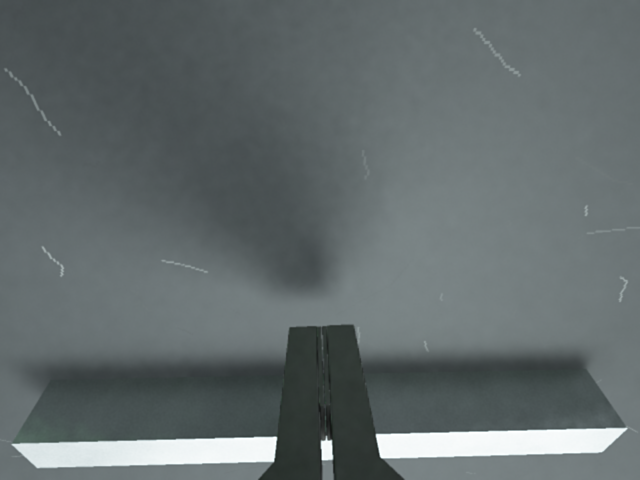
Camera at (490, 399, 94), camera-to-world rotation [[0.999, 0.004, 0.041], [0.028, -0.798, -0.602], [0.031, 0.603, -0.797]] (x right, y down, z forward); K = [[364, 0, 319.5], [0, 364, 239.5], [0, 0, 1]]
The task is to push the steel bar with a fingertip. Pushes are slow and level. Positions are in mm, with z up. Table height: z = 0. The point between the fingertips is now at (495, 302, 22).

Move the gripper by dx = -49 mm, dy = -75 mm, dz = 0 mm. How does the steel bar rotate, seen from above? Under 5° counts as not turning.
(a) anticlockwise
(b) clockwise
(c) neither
a
